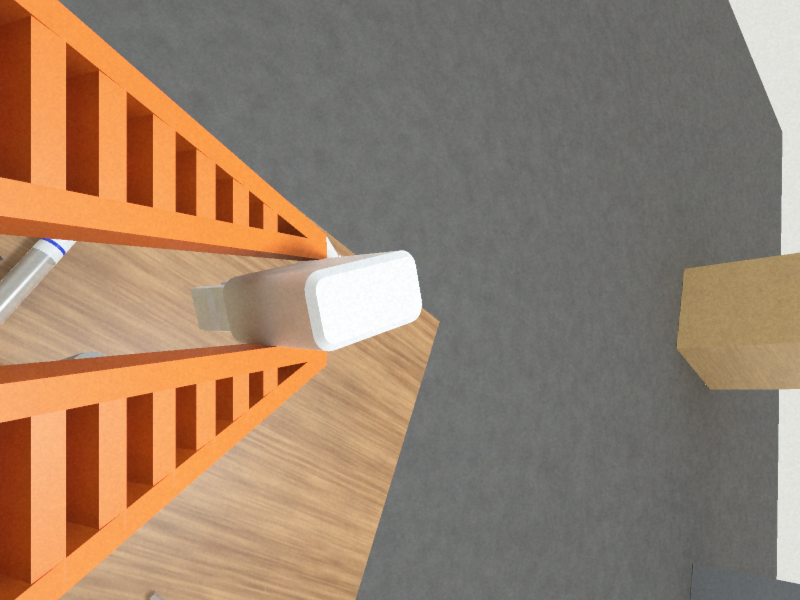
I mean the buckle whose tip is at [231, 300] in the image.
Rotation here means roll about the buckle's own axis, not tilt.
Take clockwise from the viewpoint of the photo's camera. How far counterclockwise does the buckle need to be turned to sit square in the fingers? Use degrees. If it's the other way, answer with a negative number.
-13

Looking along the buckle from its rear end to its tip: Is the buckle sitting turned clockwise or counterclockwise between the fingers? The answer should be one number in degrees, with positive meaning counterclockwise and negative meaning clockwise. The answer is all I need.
13

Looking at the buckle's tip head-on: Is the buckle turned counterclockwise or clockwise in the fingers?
clockwise
